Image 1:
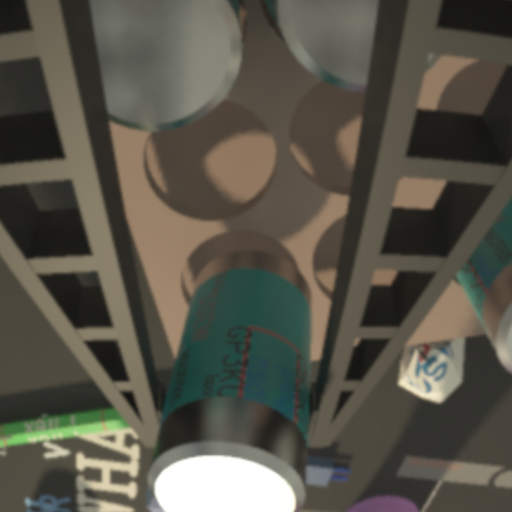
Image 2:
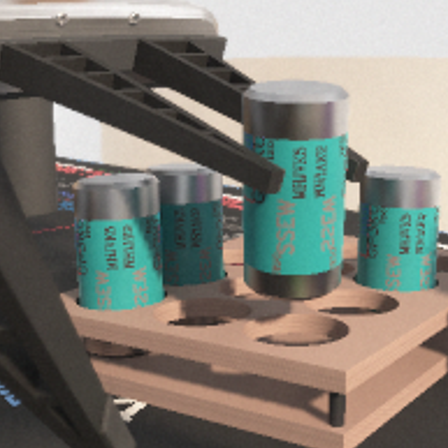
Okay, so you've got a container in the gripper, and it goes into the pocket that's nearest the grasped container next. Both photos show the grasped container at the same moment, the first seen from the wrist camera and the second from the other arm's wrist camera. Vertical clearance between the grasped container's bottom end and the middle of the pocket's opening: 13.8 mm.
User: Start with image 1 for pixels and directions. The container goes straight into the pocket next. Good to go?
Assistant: No. Swing the container's rear end 6° right and 6° toward the camera, pivoting on its leading end. Shift the container 3.3 mm left and 4.6 mm away from the camera. Then slide it straight in.
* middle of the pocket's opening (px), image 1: x=240, y=283
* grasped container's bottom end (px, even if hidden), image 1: x=253, y=295
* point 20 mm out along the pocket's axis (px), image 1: x=241, y=322
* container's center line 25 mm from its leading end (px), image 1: x=244, y=359
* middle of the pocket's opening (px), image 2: x=296, y=328
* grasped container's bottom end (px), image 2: x=292, y=283
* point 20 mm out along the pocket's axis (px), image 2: x=296, y=269
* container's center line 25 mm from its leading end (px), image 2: x=293, y=211
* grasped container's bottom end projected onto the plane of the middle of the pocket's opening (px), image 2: x=292, y=323
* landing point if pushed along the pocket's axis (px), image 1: x=251, y=269

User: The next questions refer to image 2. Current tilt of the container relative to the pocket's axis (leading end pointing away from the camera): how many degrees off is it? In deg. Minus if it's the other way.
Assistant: 9

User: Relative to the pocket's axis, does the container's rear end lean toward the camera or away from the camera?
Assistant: toward
